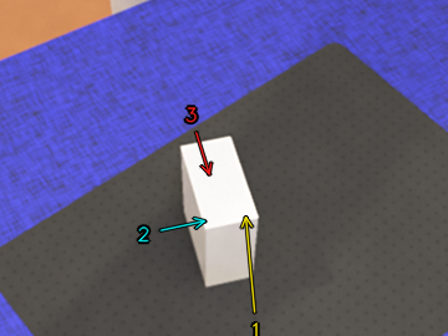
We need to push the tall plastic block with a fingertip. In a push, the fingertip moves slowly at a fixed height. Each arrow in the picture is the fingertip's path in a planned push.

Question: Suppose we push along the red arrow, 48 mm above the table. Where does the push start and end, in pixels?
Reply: From (196, 132) to (209, 174)

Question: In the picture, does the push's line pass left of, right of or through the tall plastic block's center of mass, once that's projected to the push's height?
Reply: Through it

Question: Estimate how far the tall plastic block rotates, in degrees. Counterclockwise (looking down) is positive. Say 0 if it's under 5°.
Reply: 0
